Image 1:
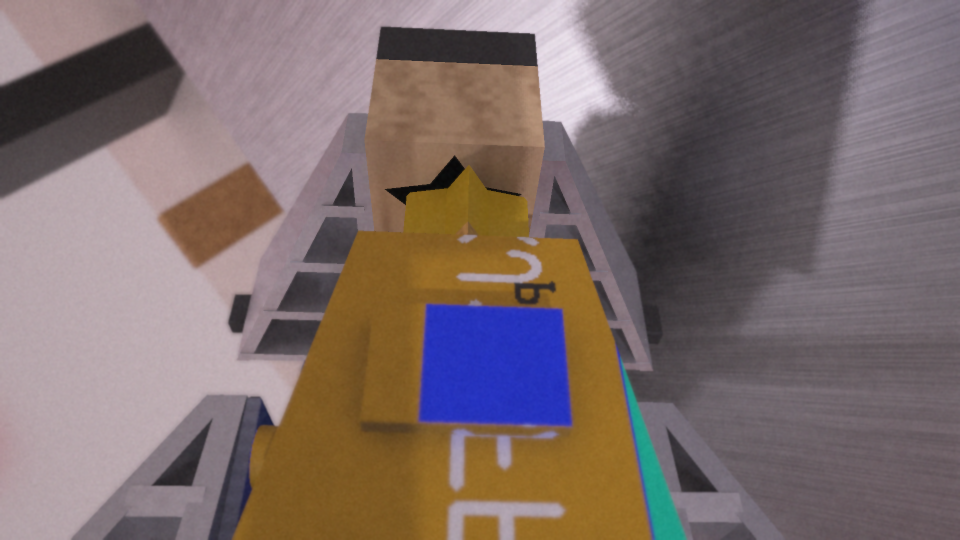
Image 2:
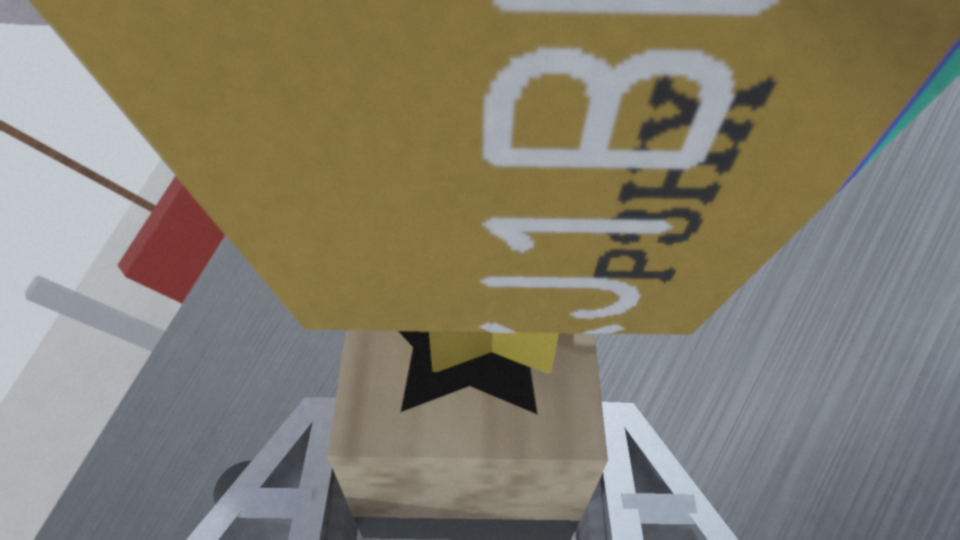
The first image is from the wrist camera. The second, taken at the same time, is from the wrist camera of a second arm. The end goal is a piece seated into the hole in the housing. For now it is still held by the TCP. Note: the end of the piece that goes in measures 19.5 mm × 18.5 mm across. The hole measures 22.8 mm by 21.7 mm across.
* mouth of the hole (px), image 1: [452, 206]
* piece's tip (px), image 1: [466, 207]
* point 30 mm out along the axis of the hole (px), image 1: [448, 363]
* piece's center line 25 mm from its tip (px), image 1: [463, 335]
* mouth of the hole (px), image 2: [470, 332]
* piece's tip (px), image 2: [491, 309]
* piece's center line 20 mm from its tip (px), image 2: [497, 179]
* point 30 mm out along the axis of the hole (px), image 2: [474, 124]
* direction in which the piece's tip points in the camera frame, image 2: [-0.01, 0.61, 0.79]
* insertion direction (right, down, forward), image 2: [-0.02, 0.59, 0.80]
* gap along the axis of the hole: 2 mm
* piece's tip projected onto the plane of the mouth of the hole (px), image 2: [490, 318]
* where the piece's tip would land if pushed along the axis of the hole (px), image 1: [466, 199]
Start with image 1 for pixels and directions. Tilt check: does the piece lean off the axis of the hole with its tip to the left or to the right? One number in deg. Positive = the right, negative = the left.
0.5
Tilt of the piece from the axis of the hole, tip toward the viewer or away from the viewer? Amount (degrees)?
1.3° away
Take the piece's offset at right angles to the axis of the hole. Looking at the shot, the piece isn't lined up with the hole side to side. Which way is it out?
Right
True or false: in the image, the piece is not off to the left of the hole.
True
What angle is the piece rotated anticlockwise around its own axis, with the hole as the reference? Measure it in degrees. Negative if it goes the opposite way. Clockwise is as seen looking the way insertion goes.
0.0
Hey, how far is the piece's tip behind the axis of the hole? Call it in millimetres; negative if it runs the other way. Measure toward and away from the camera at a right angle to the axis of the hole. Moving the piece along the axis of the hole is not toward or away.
-2
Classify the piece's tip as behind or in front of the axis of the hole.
in front
